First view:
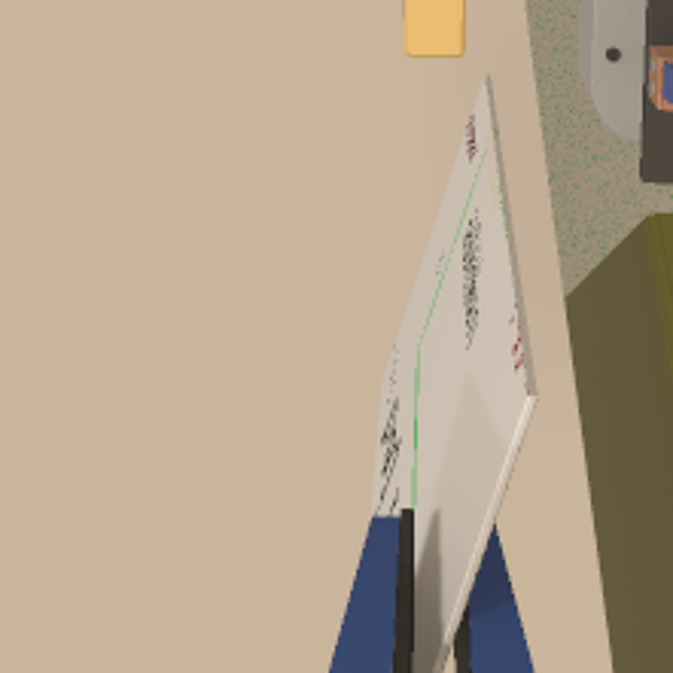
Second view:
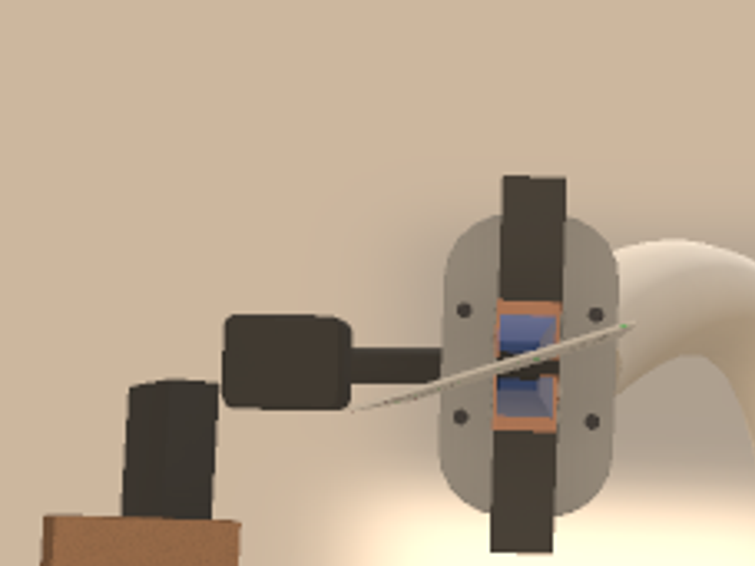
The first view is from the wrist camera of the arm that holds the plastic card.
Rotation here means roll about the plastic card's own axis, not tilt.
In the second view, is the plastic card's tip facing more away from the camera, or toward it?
toward
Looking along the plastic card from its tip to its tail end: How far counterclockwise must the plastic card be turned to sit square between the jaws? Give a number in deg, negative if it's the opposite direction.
-19
